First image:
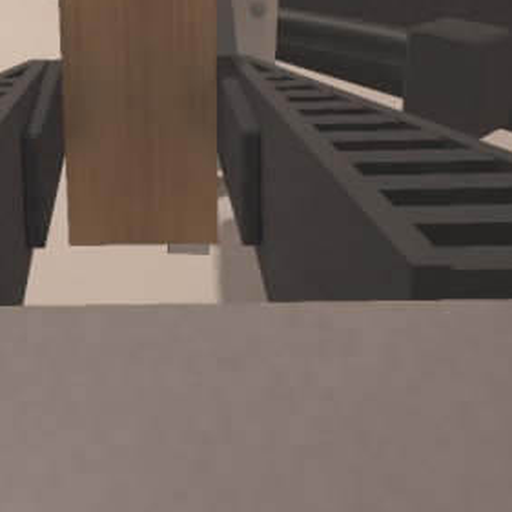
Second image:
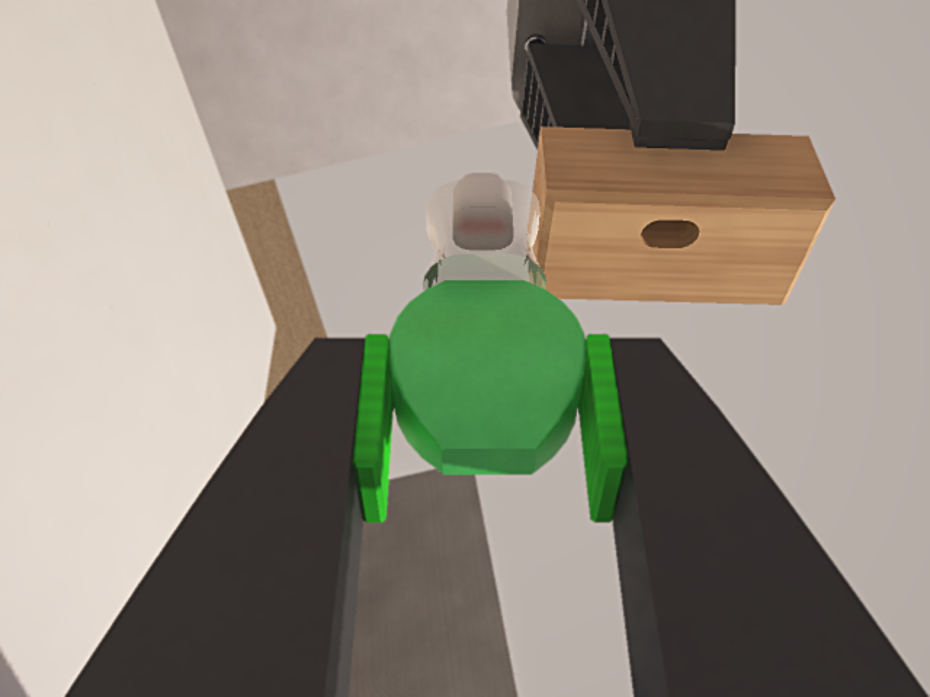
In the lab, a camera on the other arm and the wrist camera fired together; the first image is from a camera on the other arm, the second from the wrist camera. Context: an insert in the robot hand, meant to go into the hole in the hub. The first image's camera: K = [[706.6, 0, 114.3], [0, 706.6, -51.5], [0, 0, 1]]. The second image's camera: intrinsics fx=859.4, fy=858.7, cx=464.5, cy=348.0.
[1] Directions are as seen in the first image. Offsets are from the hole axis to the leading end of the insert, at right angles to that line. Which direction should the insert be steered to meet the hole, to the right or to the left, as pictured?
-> It should be steered to the left.
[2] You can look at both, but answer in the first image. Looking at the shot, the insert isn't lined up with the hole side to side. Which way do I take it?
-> Left
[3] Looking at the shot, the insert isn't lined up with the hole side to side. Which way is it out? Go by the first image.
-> Right
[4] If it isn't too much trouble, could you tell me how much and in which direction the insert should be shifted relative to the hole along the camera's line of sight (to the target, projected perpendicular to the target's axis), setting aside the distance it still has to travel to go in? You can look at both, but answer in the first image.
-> 30 mm toward the camera
